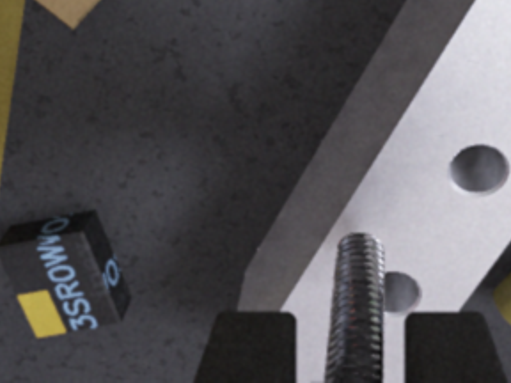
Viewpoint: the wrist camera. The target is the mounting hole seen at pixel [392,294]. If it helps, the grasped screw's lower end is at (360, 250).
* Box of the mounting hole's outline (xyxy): [366, 273, 419, 315]
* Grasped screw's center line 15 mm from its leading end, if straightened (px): (361, 334)

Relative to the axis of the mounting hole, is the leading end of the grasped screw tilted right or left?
Right
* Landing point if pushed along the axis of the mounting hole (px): (359, 225)
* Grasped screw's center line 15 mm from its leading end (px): (356, 334)
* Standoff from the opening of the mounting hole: 5.4 mm

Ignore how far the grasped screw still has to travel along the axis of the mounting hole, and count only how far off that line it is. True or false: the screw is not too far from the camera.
True
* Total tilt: 3.0°
